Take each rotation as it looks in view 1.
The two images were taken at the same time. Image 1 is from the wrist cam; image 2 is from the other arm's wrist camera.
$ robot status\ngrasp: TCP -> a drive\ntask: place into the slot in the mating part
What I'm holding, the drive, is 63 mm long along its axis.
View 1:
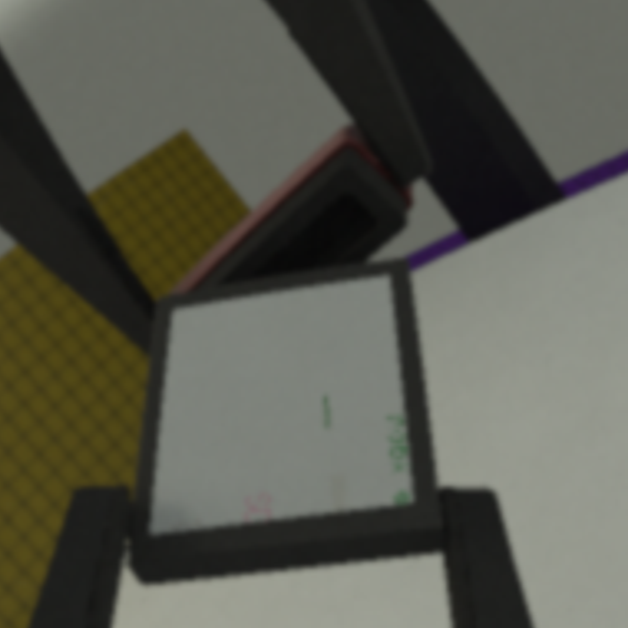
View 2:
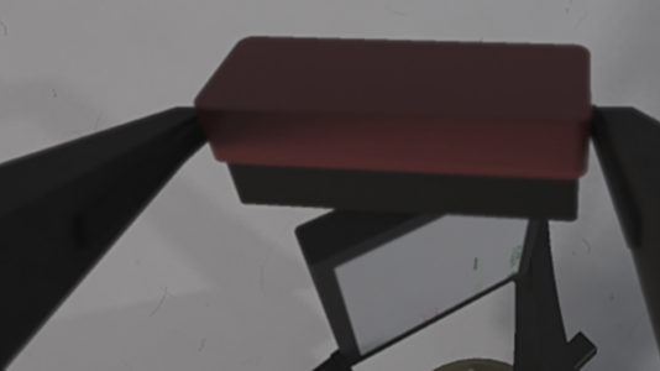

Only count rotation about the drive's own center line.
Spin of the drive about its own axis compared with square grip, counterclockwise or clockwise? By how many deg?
11° counterclockwise
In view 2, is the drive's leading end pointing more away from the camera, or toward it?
Toward
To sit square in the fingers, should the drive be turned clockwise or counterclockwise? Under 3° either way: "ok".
Clockwise
